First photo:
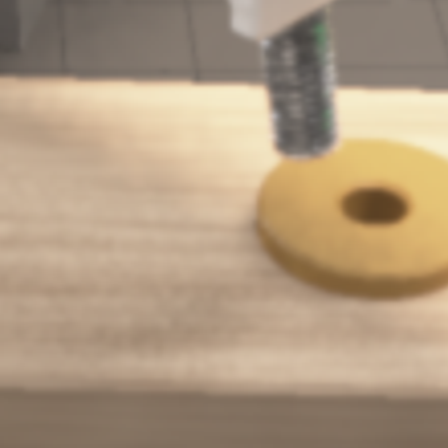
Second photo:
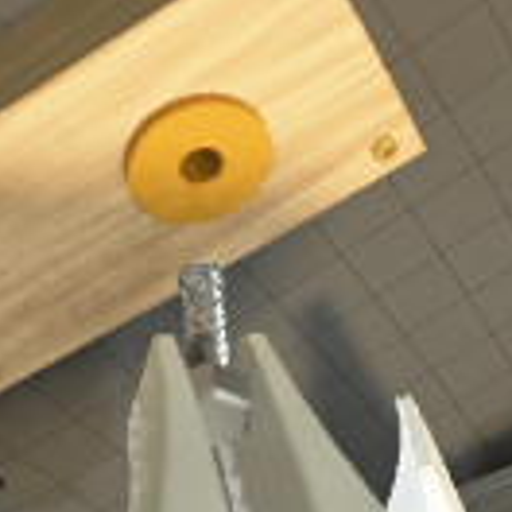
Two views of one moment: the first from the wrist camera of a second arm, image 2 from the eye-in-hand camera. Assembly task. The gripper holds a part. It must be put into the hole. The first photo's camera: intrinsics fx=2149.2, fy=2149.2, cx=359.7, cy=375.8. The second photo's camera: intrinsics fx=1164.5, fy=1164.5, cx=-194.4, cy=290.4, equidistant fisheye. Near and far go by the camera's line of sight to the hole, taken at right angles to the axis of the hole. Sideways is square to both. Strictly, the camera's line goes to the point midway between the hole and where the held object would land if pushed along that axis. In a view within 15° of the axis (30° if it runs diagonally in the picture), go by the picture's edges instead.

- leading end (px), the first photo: (306, 144)
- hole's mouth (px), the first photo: (374, 202)
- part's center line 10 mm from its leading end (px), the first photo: (295, 36)
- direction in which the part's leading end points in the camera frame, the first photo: [0.07, 0.82, 0.57]
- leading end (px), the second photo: (200, 274)
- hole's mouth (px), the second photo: (201, 168)
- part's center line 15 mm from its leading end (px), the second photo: (207, 356)
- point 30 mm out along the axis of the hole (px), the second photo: (264, 326)
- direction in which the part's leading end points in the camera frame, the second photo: [0.18, -0.69, 0.70]
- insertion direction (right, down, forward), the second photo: [0.00, -0.69, 0.72]
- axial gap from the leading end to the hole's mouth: 10.7 mm
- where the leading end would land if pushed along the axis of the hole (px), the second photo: (181, 222)
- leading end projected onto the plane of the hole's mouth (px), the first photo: (299, 246)
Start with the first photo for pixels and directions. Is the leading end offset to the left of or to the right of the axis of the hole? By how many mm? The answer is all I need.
6.3 mm left
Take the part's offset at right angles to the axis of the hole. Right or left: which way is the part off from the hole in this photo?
It's off to the left.
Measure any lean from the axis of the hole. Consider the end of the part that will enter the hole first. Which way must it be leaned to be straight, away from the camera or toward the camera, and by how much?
Away from the camera, 6°
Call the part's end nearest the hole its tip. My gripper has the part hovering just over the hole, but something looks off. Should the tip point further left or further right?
Further left.
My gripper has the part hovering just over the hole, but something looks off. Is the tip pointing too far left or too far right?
Too far right.
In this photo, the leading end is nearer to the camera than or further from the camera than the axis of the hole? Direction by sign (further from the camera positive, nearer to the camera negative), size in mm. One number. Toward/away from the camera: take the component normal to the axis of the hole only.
-7.3
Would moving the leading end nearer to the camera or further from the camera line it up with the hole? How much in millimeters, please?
7.3 mm further
